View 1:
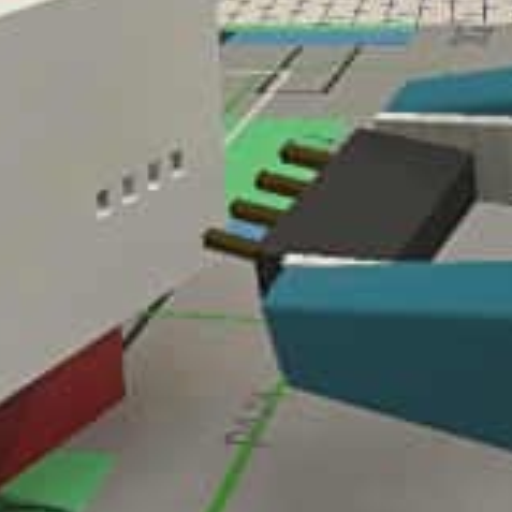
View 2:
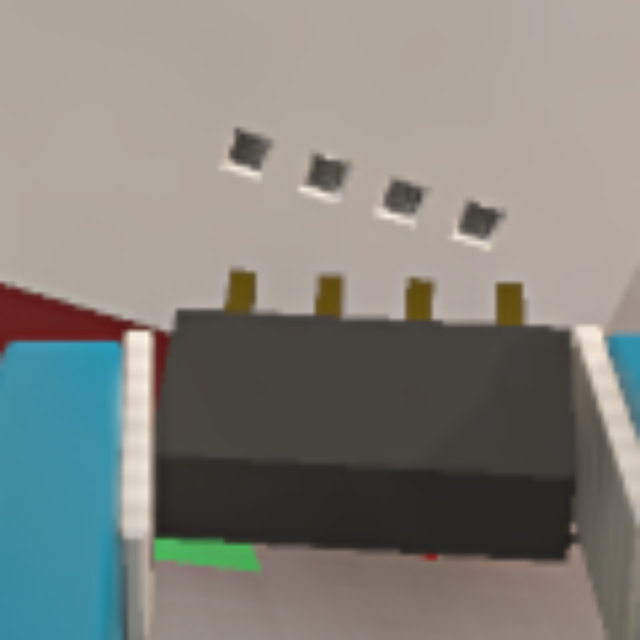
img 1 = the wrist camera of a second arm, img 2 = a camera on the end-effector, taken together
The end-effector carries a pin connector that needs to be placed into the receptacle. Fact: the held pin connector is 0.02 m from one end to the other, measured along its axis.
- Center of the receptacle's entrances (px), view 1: (142, 181)
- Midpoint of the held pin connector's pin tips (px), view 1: (245, 193)
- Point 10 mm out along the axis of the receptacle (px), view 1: (227, 190)
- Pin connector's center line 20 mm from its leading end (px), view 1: (428, 240)
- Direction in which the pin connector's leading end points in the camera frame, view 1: [-0.79, -0.20, 0.58]
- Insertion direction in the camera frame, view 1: [-0.83, -0.08, 0.56]
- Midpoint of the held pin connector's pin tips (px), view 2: (375, 287)
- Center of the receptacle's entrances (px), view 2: (364, 189)
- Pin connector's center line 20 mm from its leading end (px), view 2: (358, 508)
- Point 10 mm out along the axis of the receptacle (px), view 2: (374, 268)
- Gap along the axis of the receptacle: 12.1 mm
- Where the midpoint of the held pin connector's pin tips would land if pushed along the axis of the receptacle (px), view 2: (363, 190)
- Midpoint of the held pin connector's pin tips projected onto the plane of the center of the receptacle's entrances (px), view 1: (142, 182)

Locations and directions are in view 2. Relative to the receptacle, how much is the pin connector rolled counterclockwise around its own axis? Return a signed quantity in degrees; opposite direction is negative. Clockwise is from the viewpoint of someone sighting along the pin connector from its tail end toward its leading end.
19.5

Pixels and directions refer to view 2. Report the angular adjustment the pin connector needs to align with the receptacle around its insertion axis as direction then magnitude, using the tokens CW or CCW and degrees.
CW 19.5

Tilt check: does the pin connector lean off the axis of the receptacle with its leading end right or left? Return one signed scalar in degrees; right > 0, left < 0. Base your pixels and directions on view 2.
6.4

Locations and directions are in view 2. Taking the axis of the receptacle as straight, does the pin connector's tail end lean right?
No

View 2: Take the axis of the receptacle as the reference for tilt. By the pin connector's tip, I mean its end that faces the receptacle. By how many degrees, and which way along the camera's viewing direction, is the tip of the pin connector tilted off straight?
3.4° toward the camera

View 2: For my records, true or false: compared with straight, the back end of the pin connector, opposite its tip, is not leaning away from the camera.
False

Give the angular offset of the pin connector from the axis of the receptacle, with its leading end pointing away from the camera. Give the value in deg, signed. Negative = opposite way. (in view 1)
2.0

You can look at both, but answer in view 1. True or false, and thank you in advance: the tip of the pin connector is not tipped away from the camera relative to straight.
False

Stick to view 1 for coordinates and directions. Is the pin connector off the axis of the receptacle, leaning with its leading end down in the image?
No
